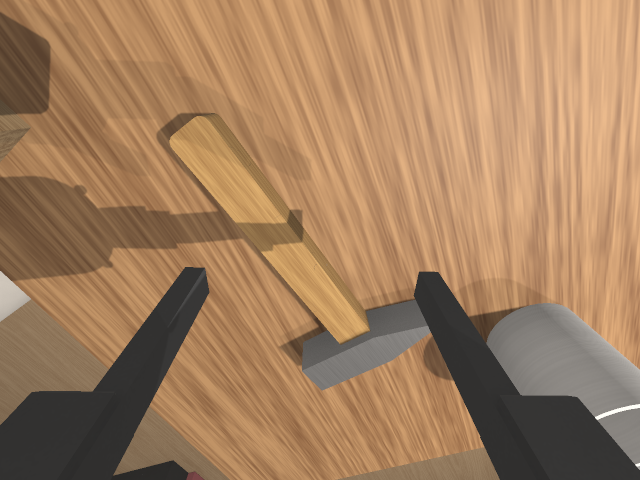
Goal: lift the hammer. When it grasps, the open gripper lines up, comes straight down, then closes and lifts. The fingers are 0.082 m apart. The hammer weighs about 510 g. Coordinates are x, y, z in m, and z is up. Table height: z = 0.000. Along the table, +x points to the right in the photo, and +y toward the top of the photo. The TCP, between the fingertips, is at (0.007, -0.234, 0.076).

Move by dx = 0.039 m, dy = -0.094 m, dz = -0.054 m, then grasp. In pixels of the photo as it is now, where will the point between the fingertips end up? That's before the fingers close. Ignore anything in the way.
(369, 346)

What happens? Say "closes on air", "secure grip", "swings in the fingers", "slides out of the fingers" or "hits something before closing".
secure grip

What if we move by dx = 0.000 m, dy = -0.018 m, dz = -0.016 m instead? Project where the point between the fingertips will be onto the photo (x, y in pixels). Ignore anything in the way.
(313, 293)

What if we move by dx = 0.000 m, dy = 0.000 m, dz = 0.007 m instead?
(312, 292)

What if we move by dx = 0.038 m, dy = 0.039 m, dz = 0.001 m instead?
(428, 185)

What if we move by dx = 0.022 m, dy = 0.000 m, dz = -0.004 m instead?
(366, 275)
